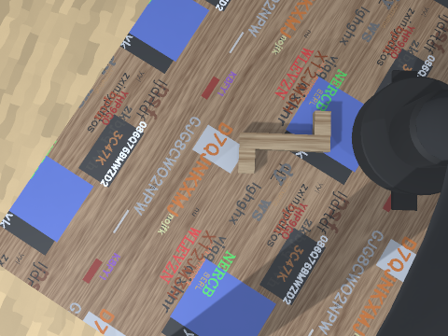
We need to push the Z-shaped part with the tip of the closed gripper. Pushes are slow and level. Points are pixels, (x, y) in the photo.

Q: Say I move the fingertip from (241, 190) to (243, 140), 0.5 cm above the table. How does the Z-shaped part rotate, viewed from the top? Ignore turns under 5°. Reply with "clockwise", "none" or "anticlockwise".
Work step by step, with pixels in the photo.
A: In the photo, it goes mostly up.
The center of mass is at (284, 142).
The push's line passes left of the center of mass.
Pushing up, left of the center of mass, turns it clockwise.
Answer: clockwise
